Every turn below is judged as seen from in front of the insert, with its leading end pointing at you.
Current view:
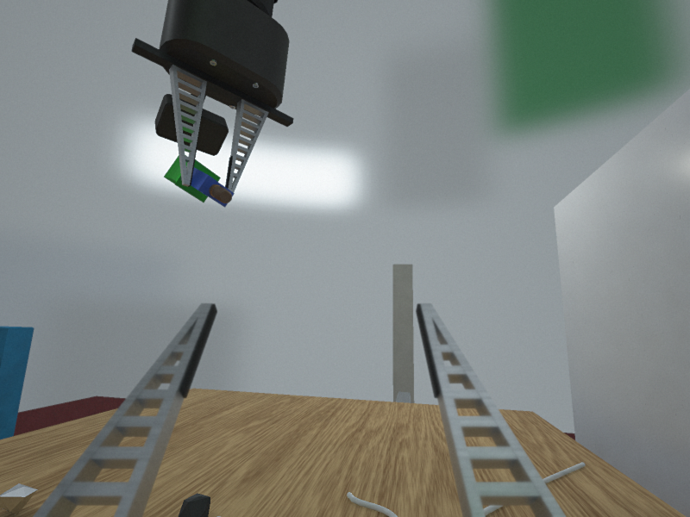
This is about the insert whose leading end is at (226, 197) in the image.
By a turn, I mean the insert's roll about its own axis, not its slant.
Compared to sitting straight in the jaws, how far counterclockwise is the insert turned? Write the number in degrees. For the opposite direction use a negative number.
-17.8
